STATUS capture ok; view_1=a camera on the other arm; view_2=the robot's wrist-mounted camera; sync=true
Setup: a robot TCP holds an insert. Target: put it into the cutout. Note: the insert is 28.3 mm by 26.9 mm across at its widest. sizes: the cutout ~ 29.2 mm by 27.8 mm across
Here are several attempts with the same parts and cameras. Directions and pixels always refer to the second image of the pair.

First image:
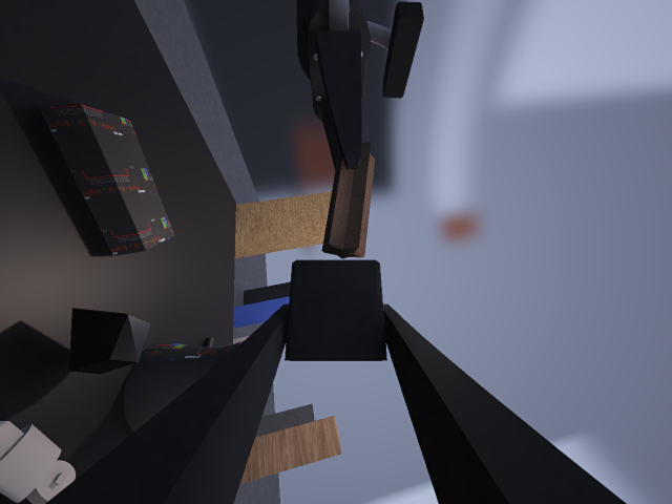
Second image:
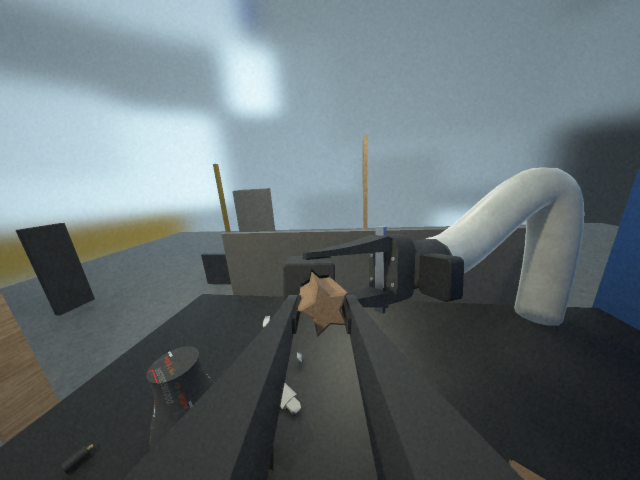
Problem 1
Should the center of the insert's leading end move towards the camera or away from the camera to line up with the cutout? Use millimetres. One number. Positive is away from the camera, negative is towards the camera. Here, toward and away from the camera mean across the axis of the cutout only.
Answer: 0.2
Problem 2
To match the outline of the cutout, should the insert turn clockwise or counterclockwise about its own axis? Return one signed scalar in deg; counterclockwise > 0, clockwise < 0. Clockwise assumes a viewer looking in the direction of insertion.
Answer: 0.0
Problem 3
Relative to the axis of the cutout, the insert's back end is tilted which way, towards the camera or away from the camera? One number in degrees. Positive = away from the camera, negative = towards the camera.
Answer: -8.0
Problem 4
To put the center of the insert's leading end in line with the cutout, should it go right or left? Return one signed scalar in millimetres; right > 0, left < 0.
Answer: 0.0
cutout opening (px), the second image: (316,284)
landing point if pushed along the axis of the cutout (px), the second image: (316,284)

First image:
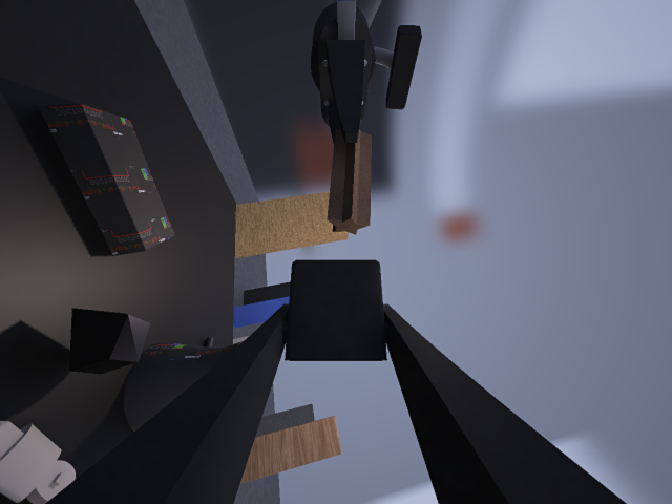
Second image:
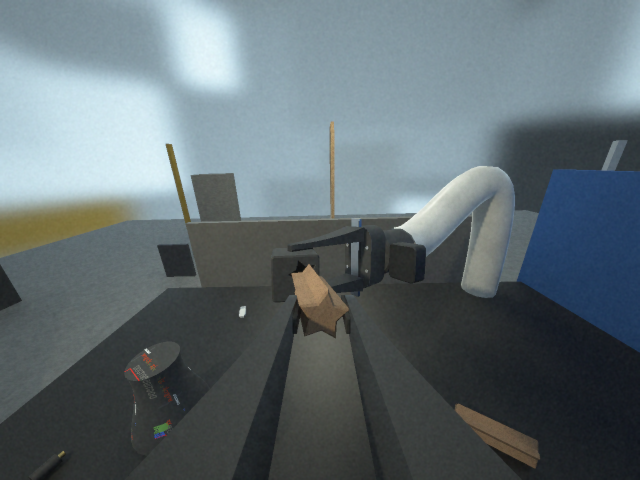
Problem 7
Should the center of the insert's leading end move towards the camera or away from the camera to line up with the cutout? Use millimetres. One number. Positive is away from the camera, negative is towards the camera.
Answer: 3.1
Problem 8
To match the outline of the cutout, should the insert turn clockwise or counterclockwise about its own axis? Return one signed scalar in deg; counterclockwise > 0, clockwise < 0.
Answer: 28.3
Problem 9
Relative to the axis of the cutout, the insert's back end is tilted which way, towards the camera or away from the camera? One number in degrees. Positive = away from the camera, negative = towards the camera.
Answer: -3.7
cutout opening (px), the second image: (303,274)
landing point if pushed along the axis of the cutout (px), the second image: (303,271)
